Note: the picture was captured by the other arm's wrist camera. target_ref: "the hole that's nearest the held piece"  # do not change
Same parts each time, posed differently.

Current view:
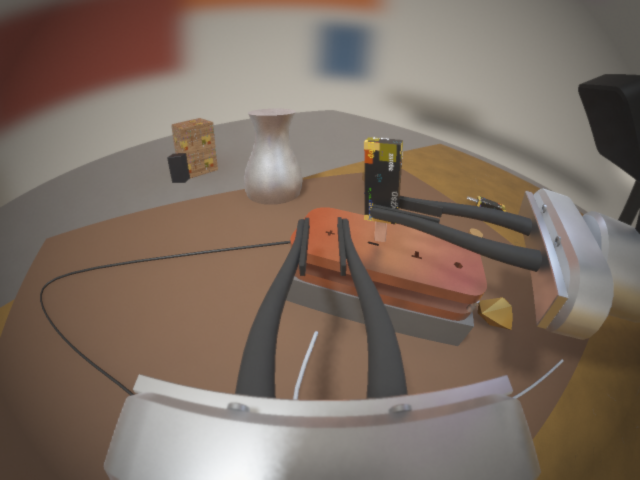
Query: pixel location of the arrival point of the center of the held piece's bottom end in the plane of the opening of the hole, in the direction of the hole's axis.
[378, 244]
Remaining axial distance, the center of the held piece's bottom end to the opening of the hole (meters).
0.0035 m

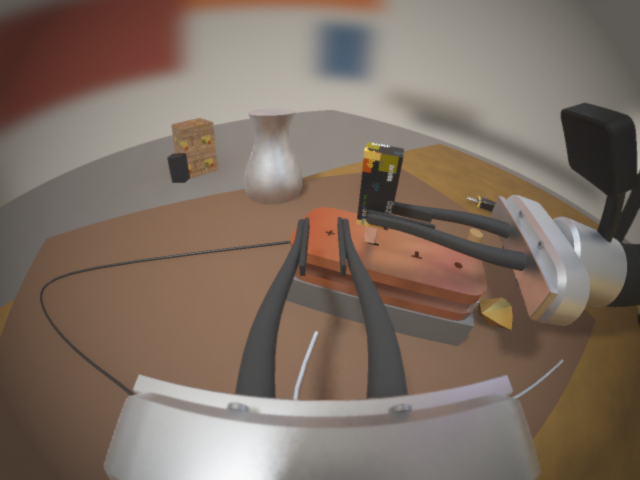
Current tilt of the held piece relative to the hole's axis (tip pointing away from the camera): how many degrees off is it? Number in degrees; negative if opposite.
9
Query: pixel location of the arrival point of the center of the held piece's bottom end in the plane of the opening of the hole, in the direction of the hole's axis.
[369, 243]
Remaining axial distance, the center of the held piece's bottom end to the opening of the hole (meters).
0.0015 m

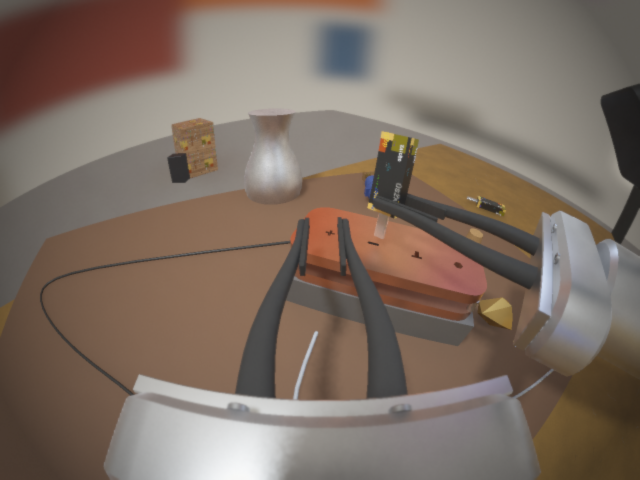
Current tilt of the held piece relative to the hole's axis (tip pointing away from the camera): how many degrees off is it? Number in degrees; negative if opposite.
-11
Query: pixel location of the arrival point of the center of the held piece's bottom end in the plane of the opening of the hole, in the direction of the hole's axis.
[377, 244]
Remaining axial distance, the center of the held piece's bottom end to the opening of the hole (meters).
0.0059 m

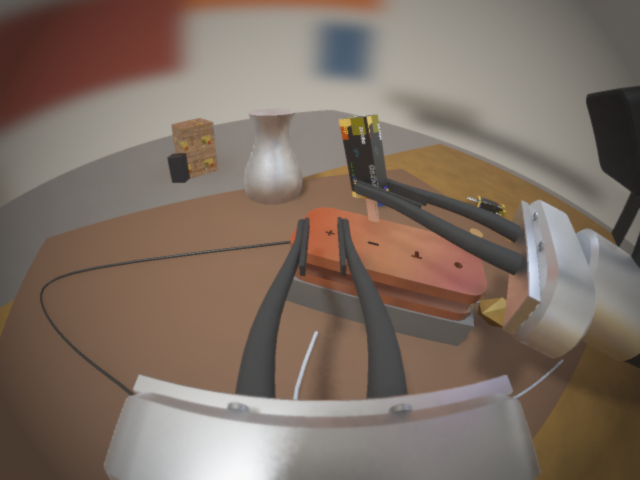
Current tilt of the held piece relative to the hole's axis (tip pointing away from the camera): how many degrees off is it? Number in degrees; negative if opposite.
-3
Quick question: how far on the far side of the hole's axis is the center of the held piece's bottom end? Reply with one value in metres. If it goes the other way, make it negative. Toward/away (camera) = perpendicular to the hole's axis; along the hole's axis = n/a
0.0036
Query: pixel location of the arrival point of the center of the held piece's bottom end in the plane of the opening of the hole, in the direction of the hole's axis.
[370, 239]
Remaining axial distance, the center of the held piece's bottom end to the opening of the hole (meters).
0.0147 m

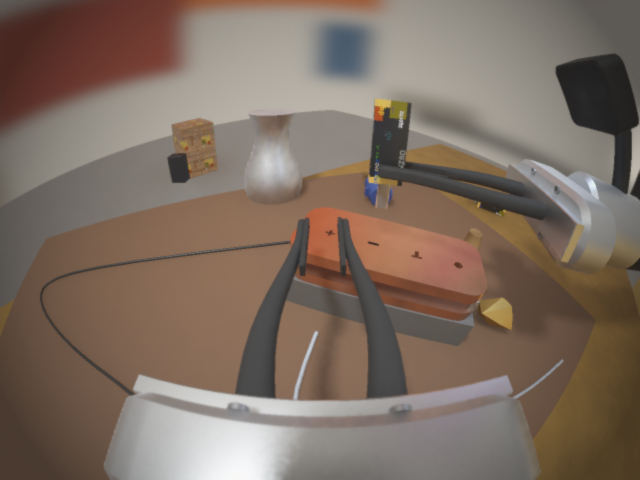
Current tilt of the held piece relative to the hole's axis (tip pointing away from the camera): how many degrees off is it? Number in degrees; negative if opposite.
-4
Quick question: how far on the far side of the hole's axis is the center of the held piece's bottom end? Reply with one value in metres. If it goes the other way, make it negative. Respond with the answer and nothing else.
0.0045
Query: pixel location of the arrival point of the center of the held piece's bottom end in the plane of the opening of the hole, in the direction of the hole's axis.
[374, 239]
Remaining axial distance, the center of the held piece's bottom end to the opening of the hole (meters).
0.0241 m

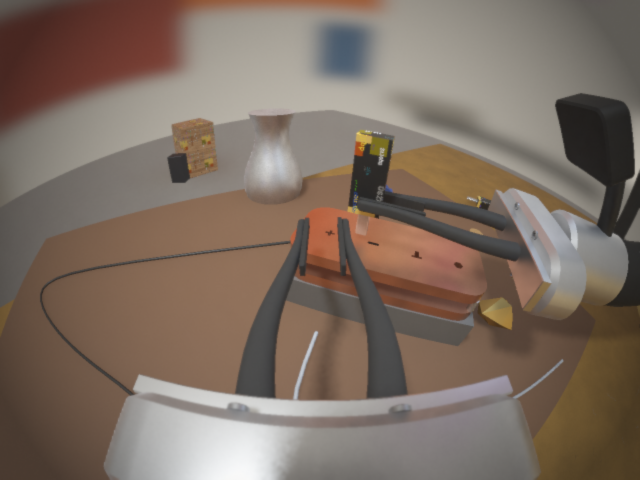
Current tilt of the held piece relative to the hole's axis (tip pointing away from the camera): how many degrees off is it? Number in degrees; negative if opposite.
1
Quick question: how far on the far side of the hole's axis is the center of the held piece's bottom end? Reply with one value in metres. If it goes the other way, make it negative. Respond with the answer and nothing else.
0.0007
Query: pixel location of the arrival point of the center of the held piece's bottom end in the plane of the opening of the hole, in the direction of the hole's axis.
[359, 240]
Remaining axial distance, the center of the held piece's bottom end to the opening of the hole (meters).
0.0053 m

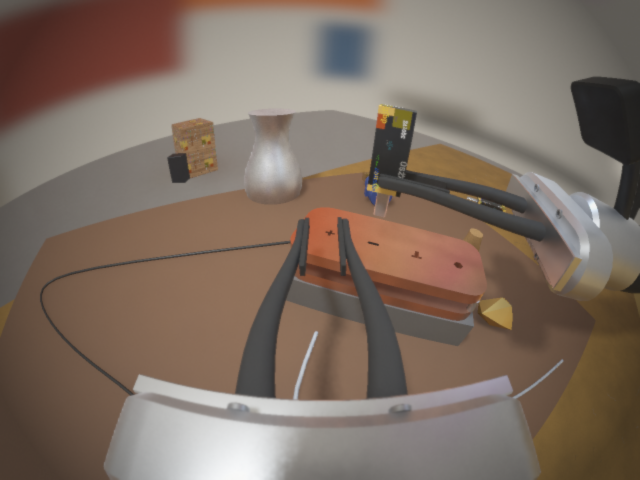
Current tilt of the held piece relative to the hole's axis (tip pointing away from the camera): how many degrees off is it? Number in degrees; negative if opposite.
0
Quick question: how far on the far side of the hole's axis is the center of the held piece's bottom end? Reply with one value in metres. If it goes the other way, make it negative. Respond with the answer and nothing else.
0.0000
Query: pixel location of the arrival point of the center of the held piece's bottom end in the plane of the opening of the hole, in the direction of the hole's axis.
[373, 243]
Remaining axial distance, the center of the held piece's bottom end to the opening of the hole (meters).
0.0212 m

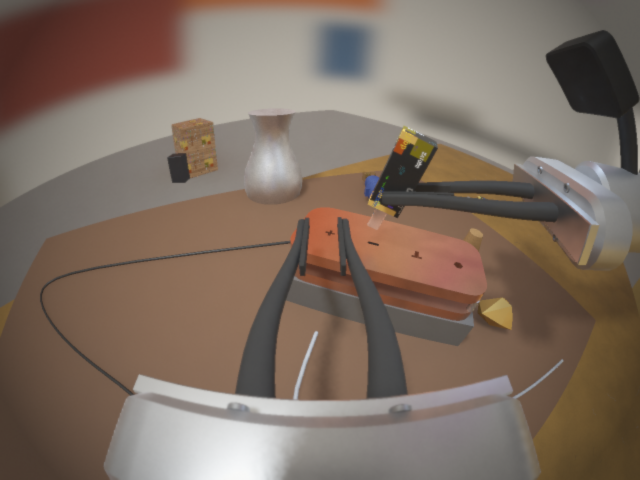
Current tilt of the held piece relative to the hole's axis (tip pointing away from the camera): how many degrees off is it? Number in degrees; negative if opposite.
6
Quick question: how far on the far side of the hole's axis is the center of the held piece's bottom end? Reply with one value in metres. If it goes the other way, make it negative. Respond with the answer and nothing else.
0.0001
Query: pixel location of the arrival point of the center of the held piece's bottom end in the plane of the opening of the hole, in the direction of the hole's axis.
[369, 242]
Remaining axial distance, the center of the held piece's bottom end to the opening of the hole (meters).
0.0122 m
